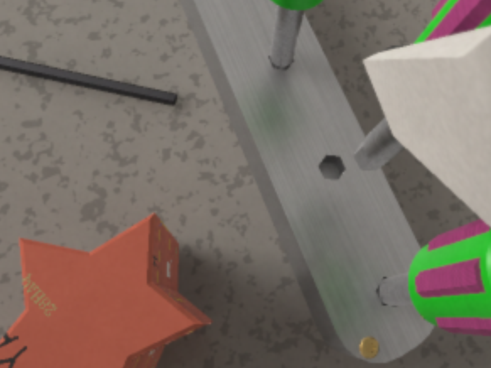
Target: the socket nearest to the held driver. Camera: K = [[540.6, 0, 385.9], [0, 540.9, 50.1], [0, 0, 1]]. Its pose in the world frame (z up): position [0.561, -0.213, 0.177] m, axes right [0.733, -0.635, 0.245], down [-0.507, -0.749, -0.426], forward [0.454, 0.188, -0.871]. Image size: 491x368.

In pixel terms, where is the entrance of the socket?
(332, 167)

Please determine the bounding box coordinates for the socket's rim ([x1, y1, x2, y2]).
[318, 154, 345, 179]

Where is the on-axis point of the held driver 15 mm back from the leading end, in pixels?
(386, 140)

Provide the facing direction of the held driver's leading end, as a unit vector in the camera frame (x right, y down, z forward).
[-0.27, 0.38, 0.88]

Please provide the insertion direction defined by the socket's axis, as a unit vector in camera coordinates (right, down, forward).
[-0.24, 0.43, 0.87]

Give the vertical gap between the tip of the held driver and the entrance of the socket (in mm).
32.3 mm

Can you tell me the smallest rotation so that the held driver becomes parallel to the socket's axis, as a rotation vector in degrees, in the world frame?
[-3, 0, 0]

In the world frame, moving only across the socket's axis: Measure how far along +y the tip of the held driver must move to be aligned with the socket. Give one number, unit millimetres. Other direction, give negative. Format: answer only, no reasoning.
5.9

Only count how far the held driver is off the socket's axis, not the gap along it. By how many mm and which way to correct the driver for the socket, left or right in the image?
2.8 mm left

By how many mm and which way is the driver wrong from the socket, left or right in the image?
2.8 mm right

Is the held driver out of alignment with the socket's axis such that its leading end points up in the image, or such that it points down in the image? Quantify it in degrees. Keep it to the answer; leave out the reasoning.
Up, 2°

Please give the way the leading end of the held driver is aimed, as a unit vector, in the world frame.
[0.01, 0.05, -1.00]

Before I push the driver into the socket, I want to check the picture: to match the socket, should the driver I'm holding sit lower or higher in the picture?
higher

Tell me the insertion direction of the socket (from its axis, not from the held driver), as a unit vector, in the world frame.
[0.00, 0.00, -1.00]
